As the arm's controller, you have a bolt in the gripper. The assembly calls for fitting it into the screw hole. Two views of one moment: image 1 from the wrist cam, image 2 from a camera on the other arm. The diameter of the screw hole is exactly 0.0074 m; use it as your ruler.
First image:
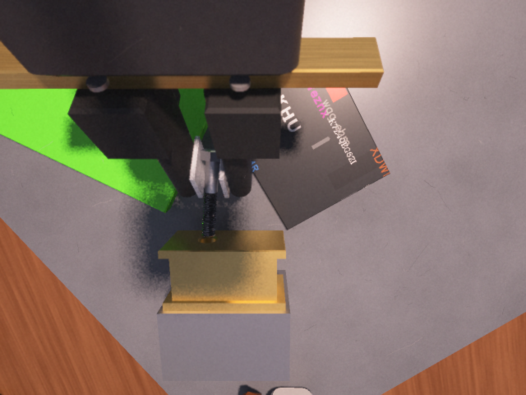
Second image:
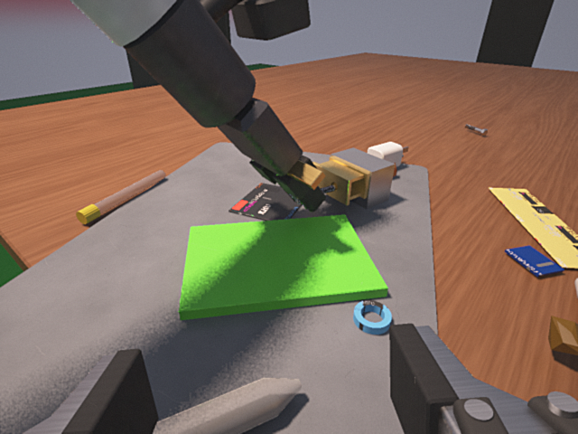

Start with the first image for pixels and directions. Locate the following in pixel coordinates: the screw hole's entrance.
(207, 239)
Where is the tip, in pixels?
(208, 235)
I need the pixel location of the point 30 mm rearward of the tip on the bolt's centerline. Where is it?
(212, 168)
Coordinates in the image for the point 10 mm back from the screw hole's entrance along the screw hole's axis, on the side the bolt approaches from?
(206, 217)
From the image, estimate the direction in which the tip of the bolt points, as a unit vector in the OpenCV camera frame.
[-0.10, 0.97, 0.21]
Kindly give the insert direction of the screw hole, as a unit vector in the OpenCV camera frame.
[0.00, 0.98, 0.21]
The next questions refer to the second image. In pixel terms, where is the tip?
(332, 188)
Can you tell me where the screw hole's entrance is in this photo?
(334, 186)
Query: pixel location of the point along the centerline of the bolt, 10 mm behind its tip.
(324, 190)
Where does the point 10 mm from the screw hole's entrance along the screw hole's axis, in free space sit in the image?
(326, 189)
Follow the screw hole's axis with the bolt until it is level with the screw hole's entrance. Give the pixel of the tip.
(334, 187)
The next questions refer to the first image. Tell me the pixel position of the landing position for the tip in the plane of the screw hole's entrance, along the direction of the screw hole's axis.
(208, 238)
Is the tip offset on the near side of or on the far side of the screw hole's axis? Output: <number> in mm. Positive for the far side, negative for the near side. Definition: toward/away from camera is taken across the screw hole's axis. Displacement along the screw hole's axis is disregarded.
1.1
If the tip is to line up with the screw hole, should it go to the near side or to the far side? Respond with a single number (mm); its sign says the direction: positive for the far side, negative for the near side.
-1.1
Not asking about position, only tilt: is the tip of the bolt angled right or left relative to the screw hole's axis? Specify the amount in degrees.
left, 6 degrees
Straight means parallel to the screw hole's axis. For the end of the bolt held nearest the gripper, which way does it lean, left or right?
right
